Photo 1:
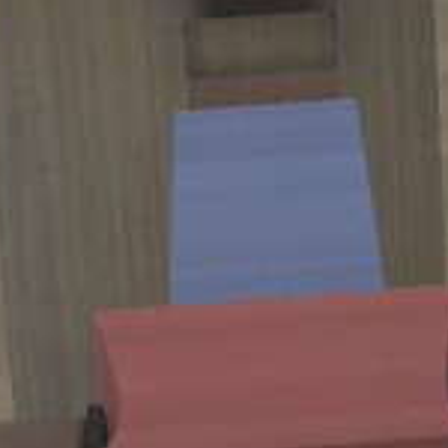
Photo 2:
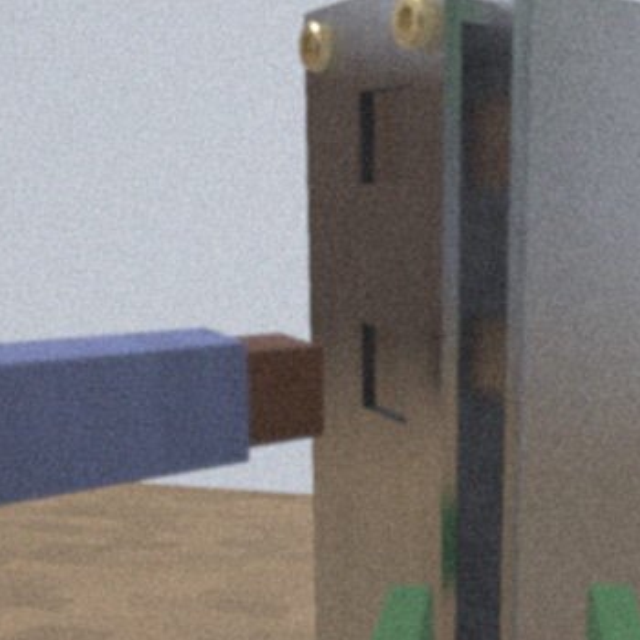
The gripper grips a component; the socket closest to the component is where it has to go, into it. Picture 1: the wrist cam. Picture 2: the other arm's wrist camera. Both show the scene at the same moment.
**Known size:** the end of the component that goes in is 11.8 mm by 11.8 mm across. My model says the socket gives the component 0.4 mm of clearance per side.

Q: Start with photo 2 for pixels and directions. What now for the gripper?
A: It's lined up and straight, so push it straight in.

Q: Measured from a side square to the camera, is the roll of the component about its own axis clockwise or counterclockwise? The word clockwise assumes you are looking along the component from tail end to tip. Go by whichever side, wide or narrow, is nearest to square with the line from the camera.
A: Clockwise
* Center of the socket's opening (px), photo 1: [263, 85]
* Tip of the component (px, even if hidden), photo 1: [267, 140]
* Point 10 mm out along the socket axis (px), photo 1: [266, 131]
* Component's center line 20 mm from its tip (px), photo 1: [274, 248]
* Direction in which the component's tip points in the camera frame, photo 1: [-0.07, -0.29, 0.95]
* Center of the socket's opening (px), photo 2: [383, 372]
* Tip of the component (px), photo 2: [304, 382]
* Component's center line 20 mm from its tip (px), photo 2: [145, 402]
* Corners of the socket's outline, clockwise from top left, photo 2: [361, 322], [406, 334], [406, 425], [361, 407]
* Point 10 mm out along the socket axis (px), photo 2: [317, 380]
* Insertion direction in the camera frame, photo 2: [0.78, -0.09, 0.61]
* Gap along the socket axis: 12 mm
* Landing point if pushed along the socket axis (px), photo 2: [383, 372]
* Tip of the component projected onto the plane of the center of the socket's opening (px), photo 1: [263, 85]
